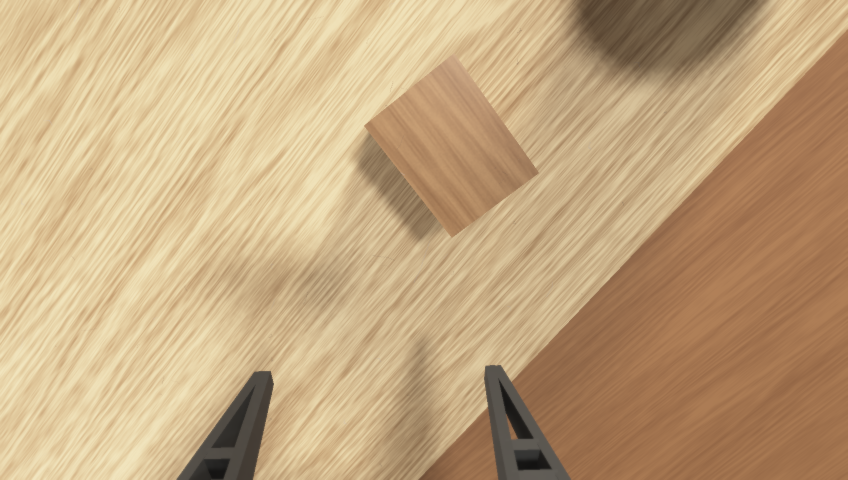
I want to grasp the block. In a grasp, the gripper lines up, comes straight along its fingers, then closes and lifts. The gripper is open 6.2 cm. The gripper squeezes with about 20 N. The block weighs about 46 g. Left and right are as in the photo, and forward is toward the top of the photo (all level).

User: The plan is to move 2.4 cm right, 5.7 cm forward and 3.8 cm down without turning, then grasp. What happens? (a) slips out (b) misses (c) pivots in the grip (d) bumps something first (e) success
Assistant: e

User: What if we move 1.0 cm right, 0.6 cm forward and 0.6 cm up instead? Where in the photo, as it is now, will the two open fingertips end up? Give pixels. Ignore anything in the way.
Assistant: (303, 368) and (525, 362)

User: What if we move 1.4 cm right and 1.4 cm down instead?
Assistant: (327, 354) and (521, 349)

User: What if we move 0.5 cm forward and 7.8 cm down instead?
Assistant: (317, 274) and (459, 271)

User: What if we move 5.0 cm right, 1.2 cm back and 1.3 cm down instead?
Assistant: (440, 387) and (630, 382)
